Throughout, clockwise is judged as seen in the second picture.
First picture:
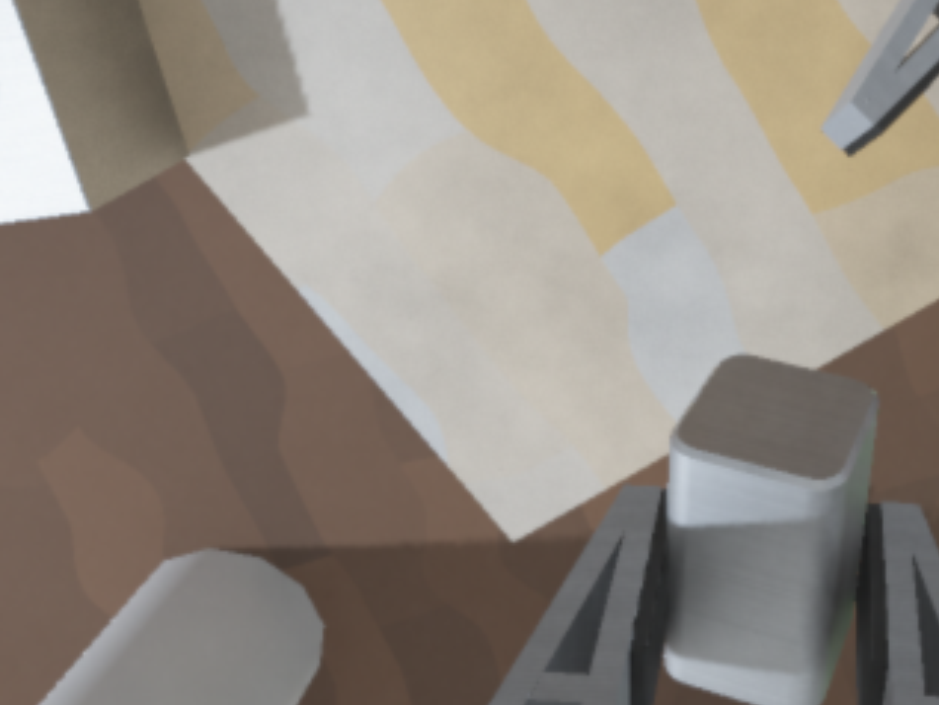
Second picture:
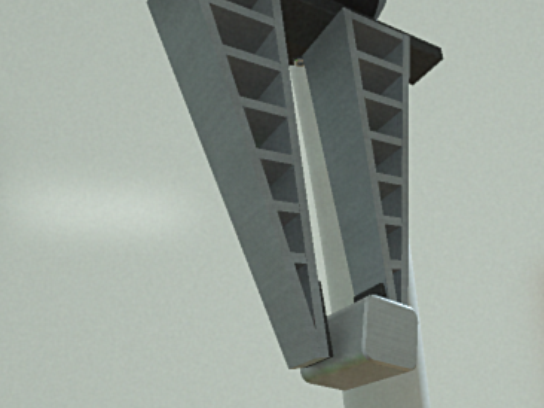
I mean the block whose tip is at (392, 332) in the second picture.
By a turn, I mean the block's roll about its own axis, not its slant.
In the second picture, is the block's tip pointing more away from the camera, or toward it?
Toward
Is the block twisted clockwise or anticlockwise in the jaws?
Clockwise
